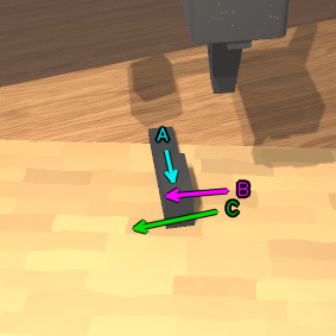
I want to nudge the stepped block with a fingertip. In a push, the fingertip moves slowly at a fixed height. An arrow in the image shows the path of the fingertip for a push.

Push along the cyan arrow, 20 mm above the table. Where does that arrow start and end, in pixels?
From (166, 151) to (173, 181)

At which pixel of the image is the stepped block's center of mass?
(172, 179)

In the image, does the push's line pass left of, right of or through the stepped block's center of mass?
Through it

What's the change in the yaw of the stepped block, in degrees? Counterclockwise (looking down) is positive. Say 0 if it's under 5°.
0
